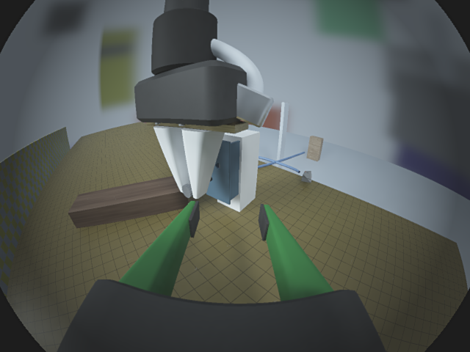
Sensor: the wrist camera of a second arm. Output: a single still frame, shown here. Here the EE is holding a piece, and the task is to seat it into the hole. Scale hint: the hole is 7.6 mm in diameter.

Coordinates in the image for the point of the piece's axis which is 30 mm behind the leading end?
[191, 188]

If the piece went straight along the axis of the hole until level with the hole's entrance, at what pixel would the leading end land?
[217, 175]

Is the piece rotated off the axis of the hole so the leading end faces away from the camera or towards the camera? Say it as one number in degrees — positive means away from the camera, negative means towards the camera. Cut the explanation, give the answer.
0

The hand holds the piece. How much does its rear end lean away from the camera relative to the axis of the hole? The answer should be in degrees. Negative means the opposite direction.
0

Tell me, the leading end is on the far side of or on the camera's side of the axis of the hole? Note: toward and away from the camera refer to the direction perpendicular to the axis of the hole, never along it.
far side

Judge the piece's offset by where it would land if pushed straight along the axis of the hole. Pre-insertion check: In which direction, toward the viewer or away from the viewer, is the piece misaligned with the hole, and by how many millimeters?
Away from the viewer, 8.2 mm

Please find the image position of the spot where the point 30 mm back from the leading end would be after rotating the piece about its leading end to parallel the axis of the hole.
[191, 188]

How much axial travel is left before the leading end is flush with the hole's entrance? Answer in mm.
11.2 mm

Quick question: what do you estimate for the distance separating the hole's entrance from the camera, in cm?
19.2 cm

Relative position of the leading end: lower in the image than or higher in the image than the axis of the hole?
lower

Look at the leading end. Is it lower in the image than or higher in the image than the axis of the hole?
lower

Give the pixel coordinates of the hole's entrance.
[217, 166]

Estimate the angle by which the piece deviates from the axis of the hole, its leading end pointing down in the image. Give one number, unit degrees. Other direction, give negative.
0

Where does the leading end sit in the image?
[210, 178]
